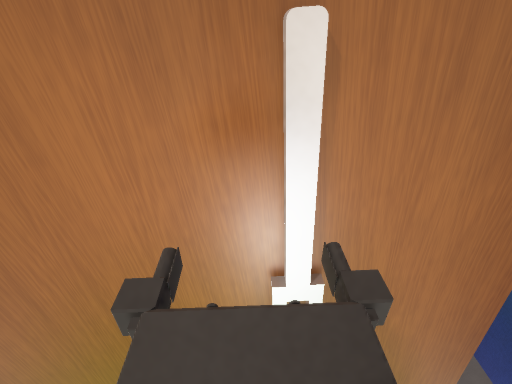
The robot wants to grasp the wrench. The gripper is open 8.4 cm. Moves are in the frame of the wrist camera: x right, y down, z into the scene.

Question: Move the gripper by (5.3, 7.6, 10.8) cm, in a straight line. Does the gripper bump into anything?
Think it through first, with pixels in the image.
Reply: Path of the gripper's tip: (252, 254) to (306, 305)
Height above the table: 8.2 cm to 3.2 cm
Nothing is in the way.
Answer: No.

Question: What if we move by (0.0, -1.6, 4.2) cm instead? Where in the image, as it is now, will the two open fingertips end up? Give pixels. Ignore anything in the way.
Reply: (196, 222) and (308, 218)

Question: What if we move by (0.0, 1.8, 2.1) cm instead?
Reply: (189, 276) and (315, 271)

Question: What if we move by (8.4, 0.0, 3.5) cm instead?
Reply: (311, 244) and (427, 240)

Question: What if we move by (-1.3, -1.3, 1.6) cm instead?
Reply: (167, 230) and (296, 226)
